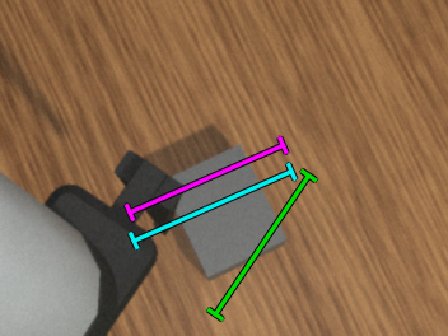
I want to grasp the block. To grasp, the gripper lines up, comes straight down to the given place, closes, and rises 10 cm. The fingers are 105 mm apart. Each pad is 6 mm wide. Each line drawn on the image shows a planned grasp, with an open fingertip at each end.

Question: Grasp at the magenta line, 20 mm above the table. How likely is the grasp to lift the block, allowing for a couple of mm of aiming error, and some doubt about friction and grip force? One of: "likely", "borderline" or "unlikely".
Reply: likely
